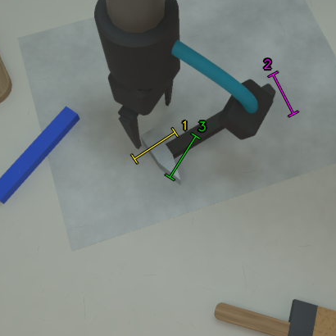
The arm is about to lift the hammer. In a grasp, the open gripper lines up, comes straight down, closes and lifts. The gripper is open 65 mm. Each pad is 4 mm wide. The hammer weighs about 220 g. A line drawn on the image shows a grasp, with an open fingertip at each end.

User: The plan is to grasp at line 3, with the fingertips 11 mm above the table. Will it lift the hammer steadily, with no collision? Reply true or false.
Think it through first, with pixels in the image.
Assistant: Open fingertips: [169, 177] and [195, 136]
Way in: a finger hits the hammer at [197, 135].
Answer: false
